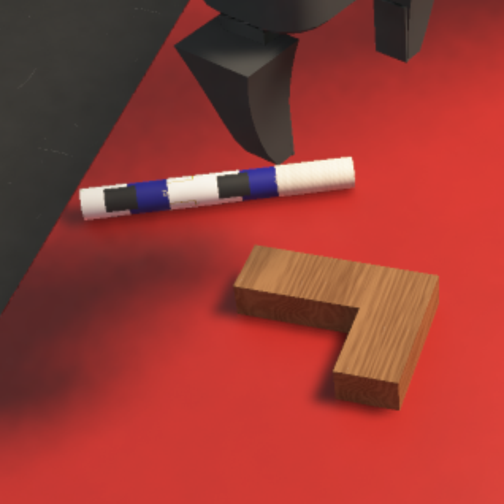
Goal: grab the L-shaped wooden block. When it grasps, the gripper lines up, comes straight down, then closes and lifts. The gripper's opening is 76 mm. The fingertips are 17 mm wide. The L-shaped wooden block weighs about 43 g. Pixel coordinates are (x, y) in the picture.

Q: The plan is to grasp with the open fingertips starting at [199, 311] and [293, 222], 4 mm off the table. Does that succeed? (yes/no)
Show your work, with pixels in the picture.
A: Way in: clear.
The fingers overlap it by 14 mm from their tips.
They only catch its edge, so the first finger pushes it aside.
Answer: no
